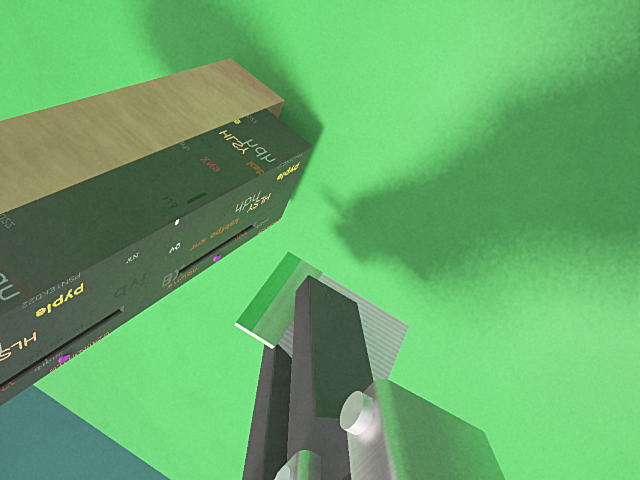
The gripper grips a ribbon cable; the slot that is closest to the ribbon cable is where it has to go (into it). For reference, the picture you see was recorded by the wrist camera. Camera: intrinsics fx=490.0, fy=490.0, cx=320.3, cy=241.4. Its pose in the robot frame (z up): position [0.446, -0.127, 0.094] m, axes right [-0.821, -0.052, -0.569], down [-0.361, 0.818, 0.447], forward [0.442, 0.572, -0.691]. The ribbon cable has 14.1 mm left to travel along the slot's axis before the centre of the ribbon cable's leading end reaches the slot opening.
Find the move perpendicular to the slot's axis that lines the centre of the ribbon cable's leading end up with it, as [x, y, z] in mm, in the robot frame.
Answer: [0.0, 0.0, 0.1]
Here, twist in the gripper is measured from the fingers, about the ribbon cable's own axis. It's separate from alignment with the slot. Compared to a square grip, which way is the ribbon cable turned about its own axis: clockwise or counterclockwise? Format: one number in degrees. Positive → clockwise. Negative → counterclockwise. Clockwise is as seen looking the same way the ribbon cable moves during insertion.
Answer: -25.9
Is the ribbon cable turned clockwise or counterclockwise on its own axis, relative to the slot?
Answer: Counterclockwise
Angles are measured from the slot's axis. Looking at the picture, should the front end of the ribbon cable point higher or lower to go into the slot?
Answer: higher
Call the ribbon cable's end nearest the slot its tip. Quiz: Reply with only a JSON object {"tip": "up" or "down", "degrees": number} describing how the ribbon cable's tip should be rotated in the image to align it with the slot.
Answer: {"tip": "up", "degrees": 10.2}
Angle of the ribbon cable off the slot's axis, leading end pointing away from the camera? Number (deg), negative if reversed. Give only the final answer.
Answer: -7.2
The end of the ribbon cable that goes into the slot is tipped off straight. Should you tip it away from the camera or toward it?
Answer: away
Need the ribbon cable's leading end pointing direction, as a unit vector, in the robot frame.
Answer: [0.91, -0.35, 0.22]
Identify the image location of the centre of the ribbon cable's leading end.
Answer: (263, 285)
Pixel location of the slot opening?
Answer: (219, 247)
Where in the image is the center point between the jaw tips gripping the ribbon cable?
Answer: (311, 316)
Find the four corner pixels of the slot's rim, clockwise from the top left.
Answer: (179, 270), (255, 222), (254, 226), (178, 275)
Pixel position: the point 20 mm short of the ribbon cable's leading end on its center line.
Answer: (337, 331)
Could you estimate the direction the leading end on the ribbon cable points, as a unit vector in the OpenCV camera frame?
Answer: [-0.85, -0.52, 0.06]
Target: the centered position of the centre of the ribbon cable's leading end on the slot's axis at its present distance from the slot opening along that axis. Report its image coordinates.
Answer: (262, 285)
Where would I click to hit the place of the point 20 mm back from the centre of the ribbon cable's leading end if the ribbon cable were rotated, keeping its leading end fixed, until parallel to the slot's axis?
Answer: (328, 343)
